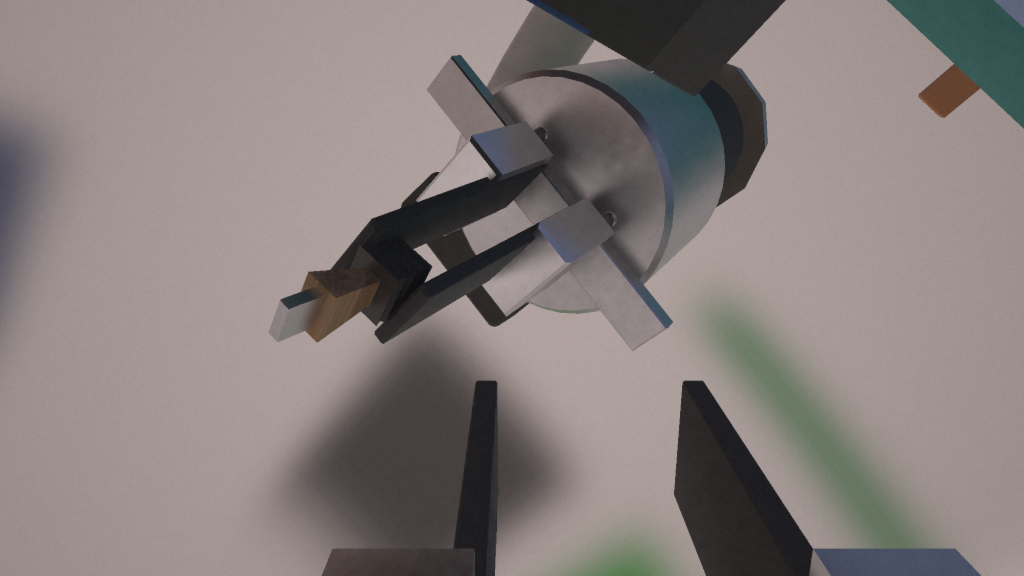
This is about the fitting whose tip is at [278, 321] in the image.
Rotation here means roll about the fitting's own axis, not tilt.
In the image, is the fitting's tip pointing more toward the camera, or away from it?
Toward
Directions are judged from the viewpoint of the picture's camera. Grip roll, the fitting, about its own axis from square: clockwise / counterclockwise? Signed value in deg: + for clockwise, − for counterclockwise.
-15
